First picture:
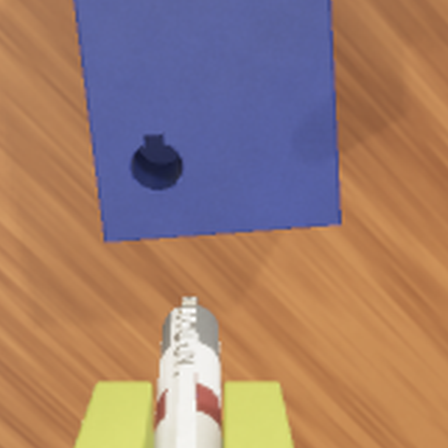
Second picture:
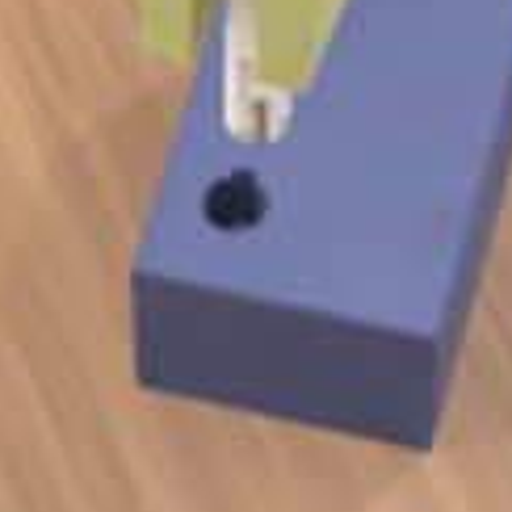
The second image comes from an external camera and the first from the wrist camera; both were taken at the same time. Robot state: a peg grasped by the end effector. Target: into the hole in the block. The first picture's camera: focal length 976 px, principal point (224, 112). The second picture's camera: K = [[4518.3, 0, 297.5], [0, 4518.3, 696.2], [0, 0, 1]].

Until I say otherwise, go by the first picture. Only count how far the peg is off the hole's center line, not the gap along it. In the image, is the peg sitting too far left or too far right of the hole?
Right
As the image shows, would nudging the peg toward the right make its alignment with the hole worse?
Yes
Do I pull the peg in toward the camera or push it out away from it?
Pull it in toward the camera, 9 mm.
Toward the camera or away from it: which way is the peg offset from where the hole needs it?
Away
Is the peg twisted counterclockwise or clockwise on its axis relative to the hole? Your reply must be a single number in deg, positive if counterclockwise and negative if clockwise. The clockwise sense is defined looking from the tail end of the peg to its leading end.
-5
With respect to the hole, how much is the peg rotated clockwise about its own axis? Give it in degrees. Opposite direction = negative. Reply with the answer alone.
+5
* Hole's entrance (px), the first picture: (156, 167)
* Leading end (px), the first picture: (190, 329)
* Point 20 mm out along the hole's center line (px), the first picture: (148, 213)
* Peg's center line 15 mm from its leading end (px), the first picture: (189, 390)
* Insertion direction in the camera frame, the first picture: [0.00, -0.30, 0.95]
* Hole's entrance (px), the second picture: (234, 203)
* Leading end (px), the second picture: (257, 117)
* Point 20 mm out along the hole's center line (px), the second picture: (233, 119)
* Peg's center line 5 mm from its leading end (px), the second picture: (258, 95)
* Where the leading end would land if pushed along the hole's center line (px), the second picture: (258, 277)
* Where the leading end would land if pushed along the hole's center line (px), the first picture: (196, 220)
